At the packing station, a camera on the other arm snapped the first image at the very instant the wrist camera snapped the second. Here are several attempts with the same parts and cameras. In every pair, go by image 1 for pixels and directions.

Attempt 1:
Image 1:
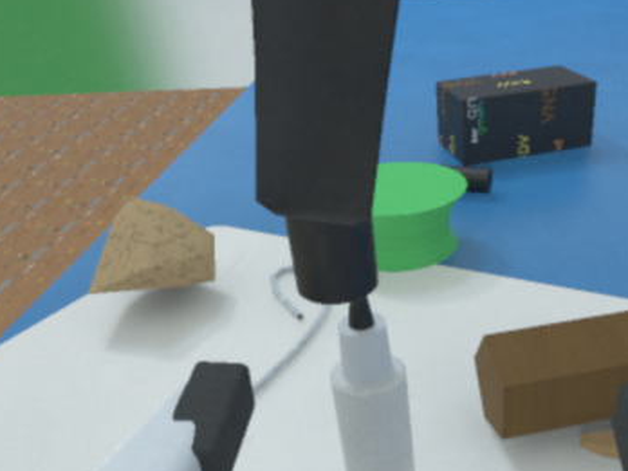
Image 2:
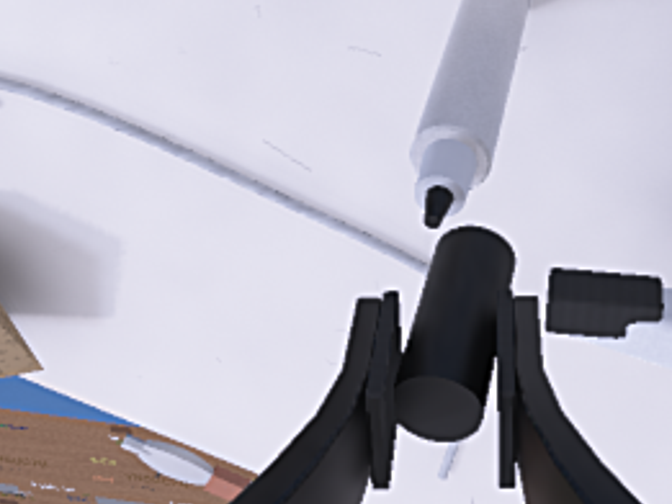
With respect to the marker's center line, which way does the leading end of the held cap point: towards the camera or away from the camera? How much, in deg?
1° towards
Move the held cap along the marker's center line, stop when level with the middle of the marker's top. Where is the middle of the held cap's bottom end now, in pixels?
(342, 314)

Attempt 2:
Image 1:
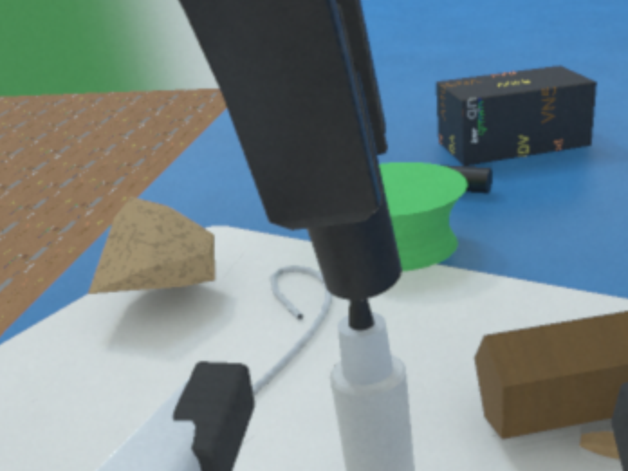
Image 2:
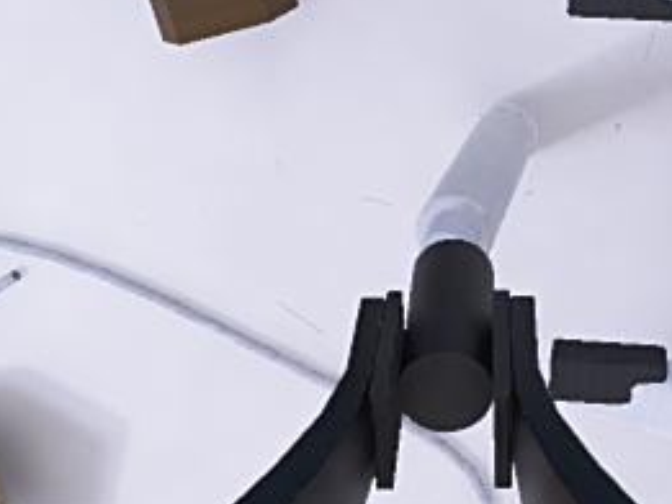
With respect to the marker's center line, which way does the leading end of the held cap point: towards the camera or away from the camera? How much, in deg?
8° away
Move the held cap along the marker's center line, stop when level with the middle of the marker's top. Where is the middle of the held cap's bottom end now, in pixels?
(366, 301)

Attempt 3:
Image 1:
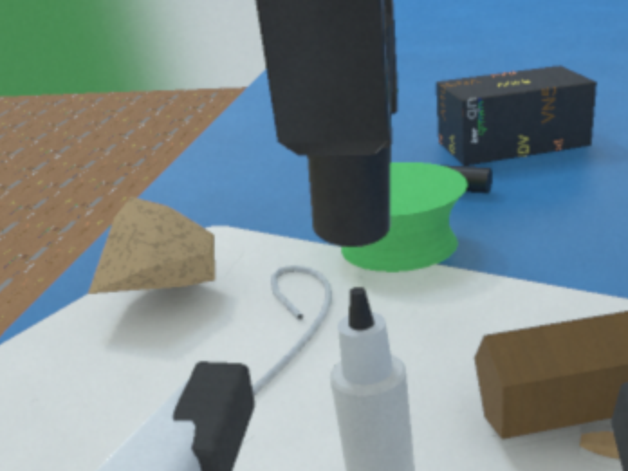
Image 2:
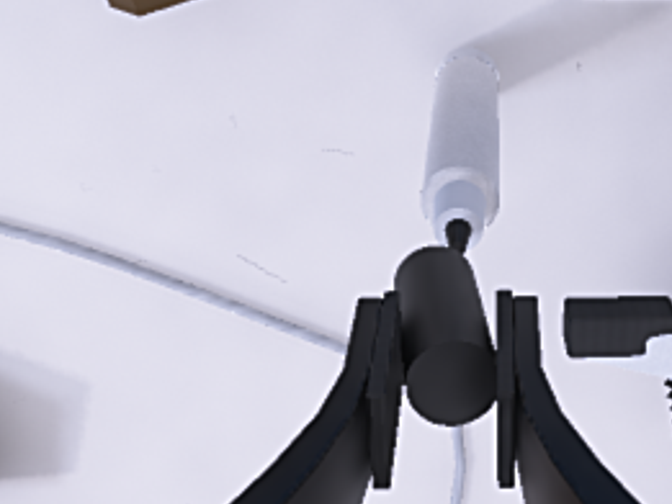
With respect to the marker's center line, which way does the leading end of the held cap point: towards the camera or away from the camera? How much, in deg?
8° away
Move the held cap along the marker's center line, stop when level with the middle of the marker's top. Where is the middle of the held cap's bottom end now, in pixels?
(358, 281)
